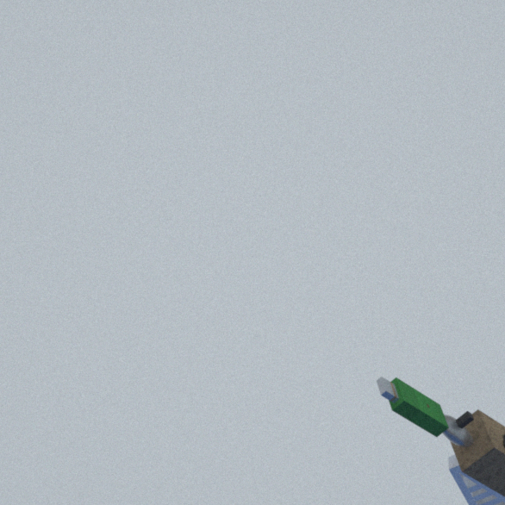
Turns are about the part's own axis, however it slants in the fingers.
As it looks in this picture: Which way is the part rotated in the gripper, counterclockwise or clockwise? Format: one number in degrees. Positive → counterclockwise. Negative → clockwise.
17
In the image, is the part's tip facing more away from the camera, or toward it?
toward
